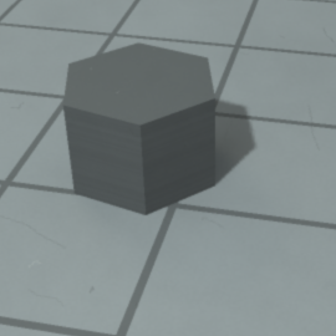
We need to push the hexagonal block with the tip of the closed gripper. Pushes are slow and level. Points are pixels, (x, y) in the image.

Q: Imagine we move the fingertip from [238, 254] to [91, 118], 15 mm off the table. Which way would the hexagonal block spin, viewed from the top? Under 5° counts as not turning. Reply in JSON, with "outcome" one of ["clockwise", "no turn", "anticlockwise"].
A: {"outcome": "clockwise"}
